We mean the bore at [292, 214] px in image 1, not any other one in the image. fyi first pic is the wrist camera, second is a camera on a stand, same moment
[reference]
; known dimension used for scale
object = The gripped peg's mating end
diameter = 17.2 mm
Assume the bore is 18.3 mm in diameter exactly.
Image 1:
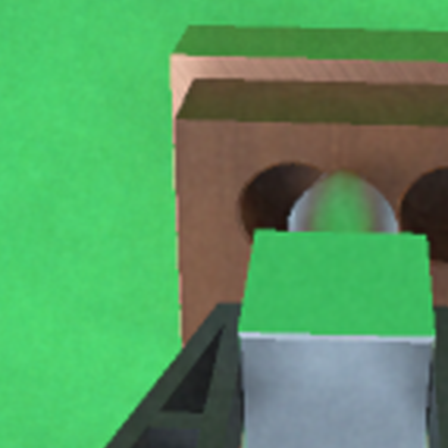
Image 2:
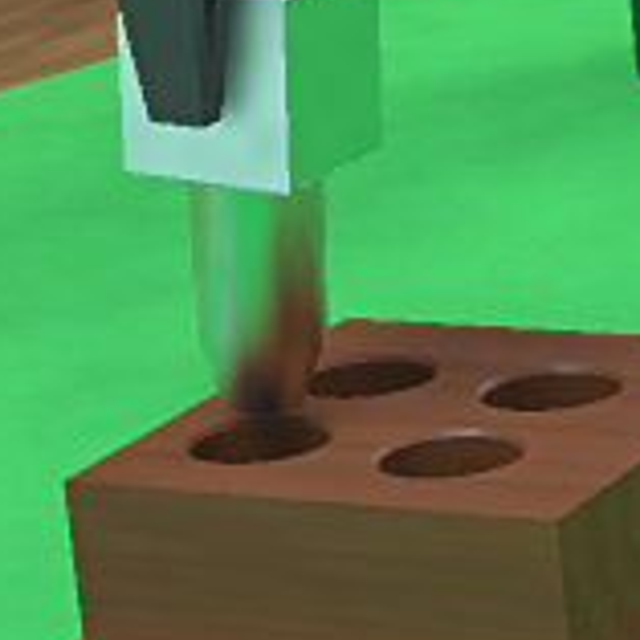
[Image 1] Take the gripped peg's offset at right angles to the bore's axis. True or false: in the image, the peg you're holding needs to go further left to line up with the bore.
True
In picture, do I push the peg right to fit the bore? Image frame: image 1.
No
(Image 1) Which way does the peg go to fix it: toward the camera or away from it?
Away from the camera, 5.0 mm.
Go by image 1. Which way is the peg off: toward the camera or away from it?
Toward the camera, 5.0 mm.
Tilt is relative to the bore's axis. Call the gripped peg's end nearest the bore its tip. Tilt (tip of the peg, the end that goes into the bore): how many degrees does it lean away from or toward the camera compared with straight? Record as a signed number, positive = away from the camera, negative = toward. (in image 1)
-5°
